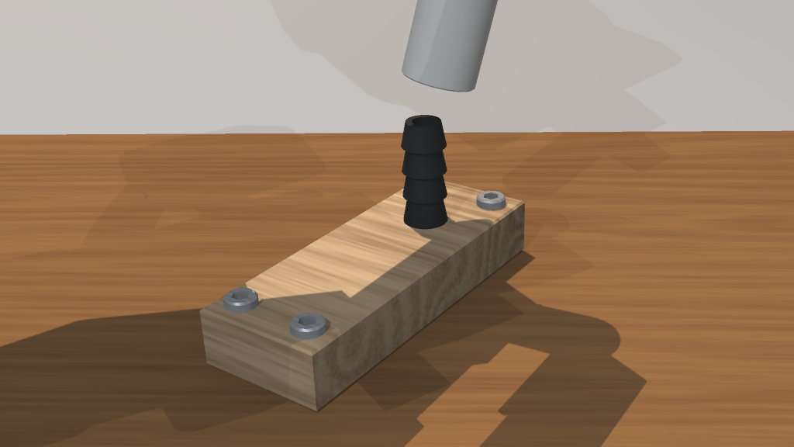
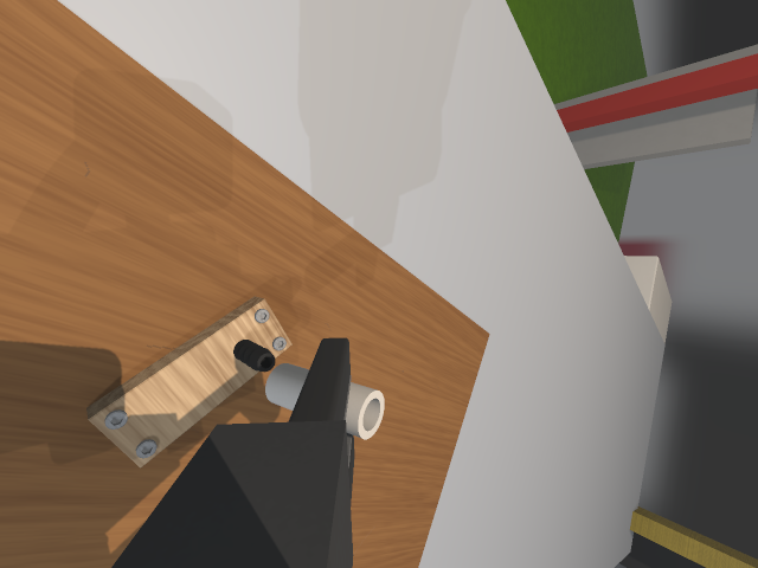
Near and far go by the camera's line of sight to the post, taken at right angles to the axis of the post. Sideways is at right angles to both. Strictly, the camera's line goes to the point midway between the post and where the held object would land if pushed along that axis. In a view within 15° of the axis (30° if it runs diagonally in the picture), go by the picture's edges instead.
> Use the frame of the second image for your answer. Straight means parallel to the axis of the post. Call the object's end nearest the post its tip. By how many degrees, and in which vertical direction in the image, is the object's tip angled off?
8° down

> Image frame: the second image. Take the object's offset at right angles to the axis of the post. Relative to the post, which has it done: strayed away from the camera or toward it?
away

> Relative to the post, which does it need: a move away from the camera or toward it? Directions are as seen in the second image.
toward

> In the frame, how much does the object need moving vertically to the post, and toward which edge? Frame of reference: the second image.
3.7 mm, toward the top edge

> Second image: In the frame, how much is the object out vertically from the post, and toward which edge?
3.7 mm, toward the bottom edge

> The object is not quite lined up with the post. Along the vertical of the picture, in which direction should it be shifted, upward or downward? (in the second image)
Upward

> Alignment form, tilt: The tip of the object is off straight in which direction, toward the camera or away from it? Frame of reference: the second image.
The tip is off straight by 13° toward the camera.

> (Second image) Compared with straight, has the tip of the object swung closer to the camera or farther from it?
closer

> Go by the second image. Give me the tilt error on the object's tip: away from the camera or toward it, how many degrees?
Toward the camera, 13°
